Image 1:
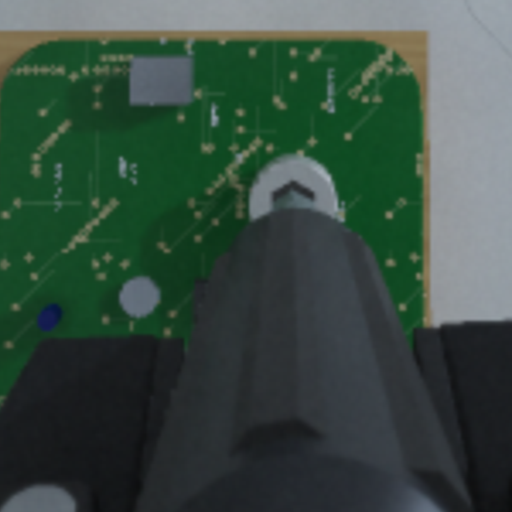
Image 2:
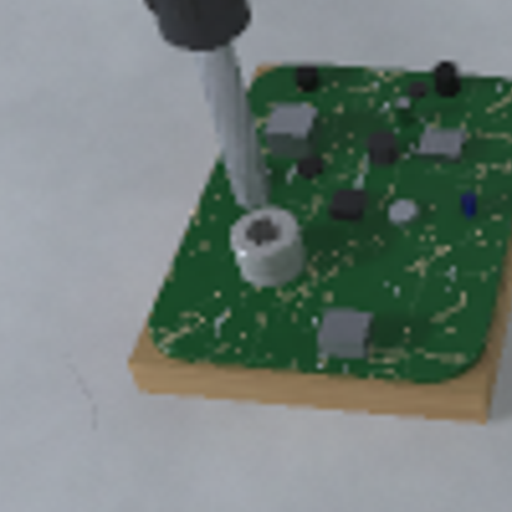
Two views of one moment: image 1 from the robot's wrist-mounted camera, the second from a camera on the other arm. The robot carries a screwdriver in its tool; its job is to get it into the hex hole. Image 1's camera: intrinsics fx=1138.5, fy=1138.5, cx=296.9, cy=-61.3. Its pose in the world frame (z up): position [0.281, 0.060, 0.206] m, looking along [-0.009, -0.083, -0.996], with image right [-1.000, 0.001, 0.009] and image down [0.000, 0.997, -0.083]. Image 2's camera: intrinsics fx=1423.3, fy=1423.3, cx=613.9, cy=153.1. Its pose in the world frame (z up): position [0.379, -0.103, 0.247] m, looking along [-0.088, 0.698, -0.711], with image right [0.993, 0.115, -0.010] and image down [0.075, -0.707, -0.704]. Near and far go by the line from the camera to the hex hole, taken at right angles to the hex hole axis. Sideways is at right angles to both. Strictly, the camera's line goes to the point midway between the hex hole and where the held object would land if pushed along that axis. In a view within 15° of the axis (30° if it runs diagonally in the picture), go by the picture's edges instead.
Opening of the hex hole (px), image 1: (293, 206)
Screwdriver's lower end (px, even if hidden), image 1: (293, 215)
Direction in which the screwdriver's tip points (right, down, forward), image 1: [-0.01, 0.08, 1.00]
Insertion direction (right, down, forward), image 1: [-0.01, 0.08, 1.00]
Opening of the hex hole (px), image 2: (264, 230)
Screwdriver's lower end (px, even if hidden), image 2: (254, 197)
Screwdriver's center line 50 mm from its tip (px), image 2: (202, 9)
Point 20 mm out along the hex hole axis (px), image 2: (246, 164)
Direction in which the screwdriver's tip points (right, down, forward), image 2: [0.01, 0.70, 0.71]
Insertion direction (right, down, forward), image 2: [0.01, 0.70, 0.71]
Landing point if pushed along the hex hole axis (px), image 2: (264, 231)
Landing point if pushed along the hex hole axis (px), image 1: (293, 204)
